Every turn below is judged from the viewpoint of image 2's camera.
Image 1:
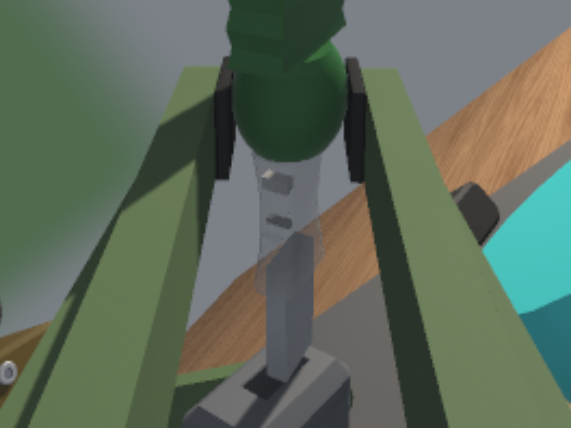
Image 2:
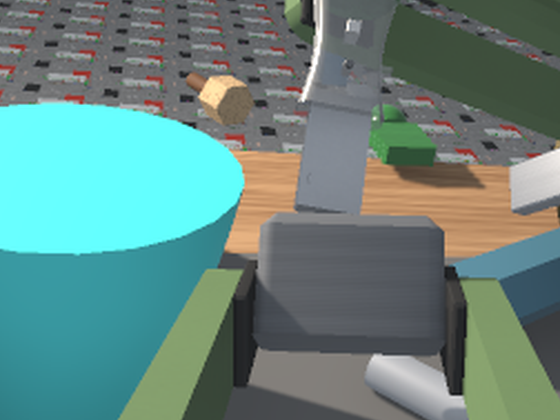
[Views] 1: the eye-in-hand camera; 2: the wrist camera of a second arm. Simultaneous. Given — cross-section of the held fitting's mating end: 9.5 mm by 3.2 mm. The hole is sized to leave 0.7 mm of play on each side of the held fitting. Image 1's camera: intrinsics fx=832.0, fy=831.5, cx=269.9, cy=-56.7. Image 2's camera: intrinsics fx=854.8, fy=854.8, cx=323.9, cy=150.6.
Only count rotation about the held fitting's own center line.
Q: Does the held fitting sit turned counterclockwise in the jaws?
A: Yes
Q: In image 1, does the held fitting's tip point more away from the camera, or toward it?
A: Away
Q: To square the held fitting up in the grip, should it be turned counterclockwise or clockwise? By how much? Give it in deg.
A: Clockwise, 26 degrees
